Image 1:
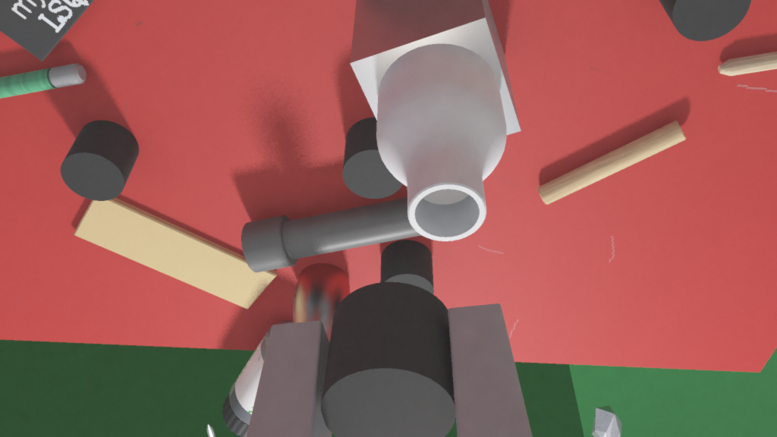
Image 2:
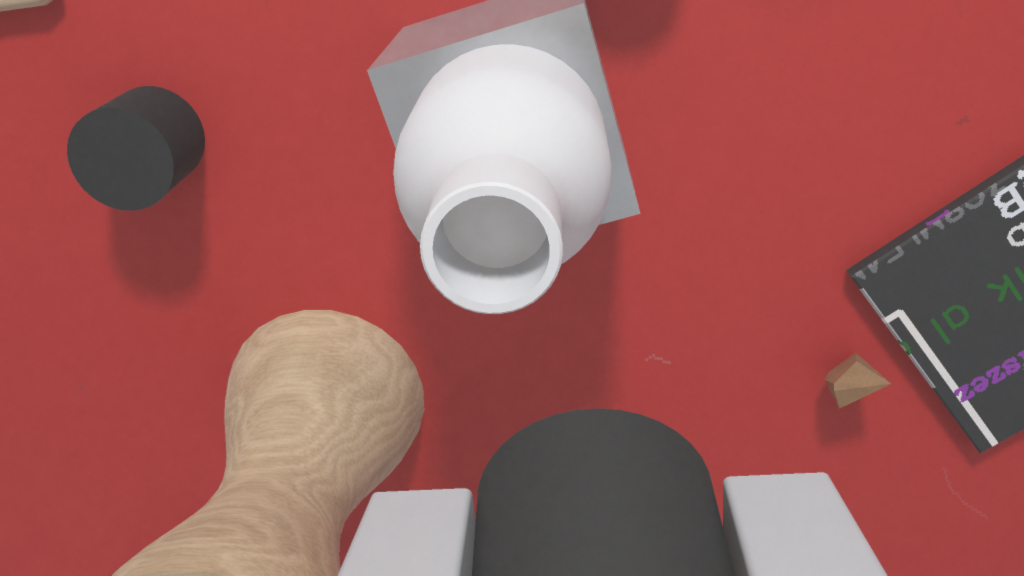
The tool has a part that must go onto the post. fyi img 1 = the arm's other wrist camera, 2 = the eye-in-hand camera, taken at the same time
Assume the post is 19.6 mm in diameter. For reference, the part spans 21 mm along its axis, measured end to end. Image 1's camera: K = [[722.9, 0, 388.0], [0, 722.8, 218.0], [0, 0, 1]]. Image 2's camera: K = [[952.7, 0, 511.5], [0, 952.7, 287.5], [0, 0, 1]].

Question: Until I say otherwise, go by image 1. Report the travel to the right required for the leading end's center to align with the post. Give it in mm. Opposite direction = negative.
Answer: +12.8
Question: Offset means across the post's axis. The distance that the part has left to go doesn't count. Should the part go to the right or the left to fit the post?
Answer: It should go to the right.
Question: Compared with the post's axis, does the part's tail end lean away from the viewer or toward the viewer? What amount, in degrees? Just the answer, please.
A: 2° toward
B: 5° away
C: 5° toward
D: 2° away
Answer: C
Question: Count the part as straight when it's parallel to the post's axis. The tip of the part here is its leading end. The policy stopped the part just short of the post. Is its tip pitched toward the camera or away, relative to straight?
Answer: Its tip is pitched away from the camera.
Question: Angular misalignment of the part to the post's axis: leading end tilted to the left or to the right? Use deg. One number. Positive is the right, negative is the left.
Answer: +1
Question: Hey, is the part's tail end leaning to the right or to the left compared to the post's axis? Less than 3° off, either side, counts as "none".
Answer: none
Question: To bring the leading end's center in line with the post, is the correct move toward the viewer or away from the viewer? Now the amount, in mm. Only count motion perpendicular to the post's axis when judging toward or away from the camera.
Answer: away, 9.1 mm
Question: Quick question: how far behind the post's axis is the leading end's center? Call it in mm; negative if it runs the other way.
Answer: -9.1
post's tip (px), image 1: (447, 213)
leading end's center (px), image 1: (392, 325)
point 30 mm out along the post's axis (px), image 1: (453, 305)
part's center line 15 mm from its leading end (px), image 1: (389, 385)
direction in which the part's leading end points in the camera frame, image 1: [0.04, -0.60, 0.80]
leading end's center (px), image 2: (594, 501)
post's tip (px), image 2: (491, 251)
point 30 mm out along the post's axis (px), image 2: (475, 357)
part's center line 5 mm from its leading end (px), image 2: (597, 537)
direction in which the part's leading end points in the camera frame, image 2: [0.02, -0.49, 0.87]
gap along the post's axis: 42.5 mm
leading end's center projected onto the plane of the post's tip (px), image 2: (582, 313)
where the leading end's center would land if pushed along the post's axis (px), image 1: (393, 187)
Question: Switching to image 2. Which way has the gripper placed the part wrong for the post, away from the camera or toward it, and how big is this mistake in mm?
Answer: Away from the camera, 9.0 mm.
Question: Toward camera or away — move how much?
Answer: 9.0 mm toward the camera.
